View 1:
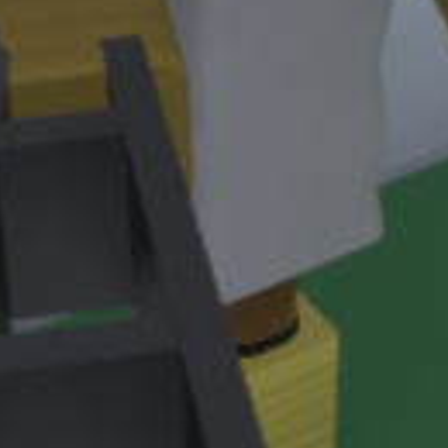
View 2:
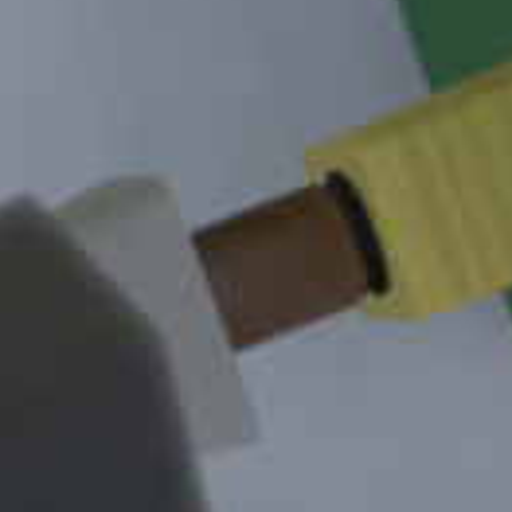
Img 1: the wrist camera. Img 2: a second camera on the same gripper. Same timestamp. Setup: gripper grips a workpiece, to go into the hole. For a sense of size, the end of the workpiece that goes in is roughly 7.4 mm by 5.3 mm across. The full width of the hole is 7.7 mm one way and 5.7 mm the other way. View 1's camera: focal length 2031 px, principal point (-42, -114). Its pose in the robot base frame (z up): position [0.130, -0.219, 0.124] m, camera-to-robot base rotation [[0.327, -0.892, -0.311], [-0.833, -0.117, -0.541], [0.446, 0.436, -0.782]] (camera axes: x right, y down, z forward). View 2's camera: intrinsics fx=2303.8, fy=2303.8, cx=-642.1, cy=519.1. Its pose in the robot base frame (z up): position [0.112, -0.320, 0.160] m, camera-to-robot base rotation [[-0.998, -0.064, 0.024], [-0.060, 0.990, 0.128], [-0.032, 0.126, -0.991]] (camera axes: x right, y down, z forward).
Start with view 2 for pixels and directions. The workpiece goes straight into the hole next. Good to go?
Yes. It's lined up and straight, so guide it straight in.
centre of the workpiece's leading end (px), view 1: (250, 316)
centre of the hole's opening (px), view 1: (250, 326)
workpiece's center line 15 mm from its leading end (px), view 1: (250, 157)
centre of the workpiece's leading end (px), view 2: (338, 242)
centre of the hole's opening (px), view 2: (356, 233)
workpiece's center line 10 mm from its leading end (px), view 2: (167, 311)
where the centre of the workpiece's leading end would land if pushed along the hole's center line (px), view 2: (357, 234)
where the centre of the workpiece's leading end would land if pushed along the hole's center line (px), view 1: (250, 327)
